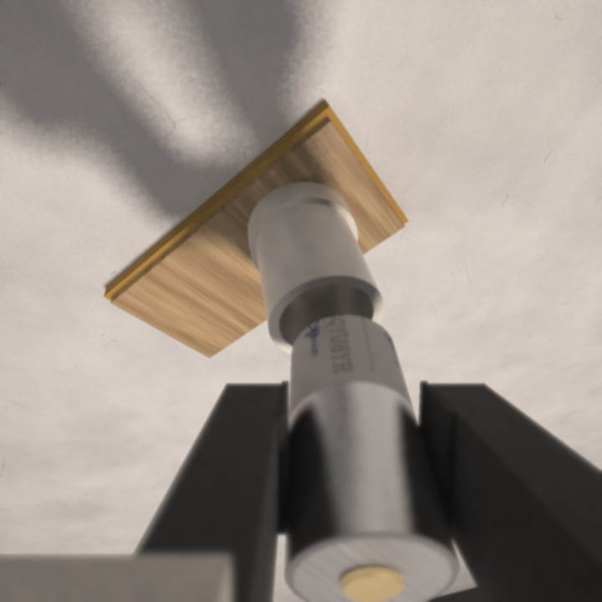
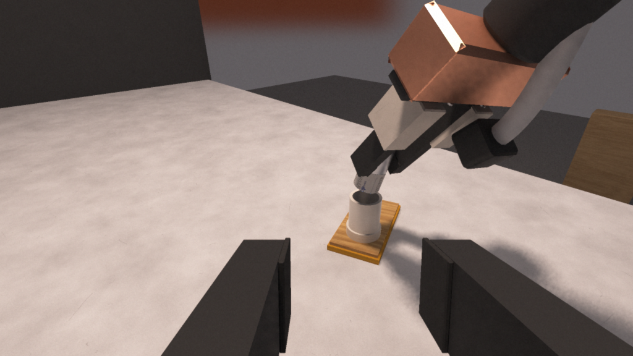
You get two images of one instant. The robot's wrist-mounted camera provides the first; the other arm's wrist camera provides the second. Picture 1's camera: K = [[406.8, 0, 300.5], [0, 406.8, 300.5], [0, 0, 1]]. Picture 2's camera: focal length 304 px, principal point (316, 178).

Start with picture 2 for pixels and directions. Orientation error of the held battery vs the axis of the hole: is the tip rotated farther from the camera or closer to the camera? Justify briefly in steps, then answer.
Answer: If it were straight, the held battery would be seen about 61° from end-on
It's seen about 59° from end-on
Its tail end leans 61 - 59 = 2° closer to the camera, so its tip points farther from the camera
Answer: farther

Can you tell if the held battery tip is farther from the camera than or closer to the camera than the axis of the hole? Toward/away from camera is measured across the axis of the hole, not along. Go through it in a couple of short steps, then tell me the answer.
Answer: Picture 2: tip at (366, 185), hole at (365, 196)
Picture 1: tip at (342, 355), hole at (326, 320)
Let g be the gap along the axis, d the offset away from picture 2's camera, and s the offset to the right in picture 2
s ≈ -0.4 mm
In picture 2 it looks 10.6 mm out along the axis: 0.86 g + 0.52 d = 10.6
In picture 1 it looks 1.3 mm across the axis (right is positive): -0.79 d - 0.61 s = 1.3
Solving: g = 13.1 mm, d = -1.3 mm
Answer: closer

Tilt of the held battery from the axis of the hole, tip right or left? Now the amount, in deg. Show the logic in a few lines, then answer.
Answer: Tip at (366, 185)
10 mm back along its center line: (369, 177)
If it were straight, that would be at (366, 176)
The difference has a component of 2.6 px right
At about 1.05 px/mm, that's 2.6 / 1.05 = 2.5 mm
Its tail end leans asin(2.5 / 10) = 14° that way, so its tip points left
Answer: 14° left
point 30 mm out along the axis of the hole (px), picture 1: (355, 417)
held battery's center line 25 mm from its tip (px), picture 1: (353, 439)
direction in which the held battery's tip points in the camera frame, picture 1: [0.00, -0.55, 0.83]
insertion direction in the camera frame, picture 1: [-0.17, -0.69, 0.70]
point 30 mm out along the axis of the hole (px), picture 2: (367, 169)
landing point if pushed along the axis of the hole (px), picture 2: (365, 197)
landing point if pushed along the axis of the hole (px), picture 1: (331, 318)

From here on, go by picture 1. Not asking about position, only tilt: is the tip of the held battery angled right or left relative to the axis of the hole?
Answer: right

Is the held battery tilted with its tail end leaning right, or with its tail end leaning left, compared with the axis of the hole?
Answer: left

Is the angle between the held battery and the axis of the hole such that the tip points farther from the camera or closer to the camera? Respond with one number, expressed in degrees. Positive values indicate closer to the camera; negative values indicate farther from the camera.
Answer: -13
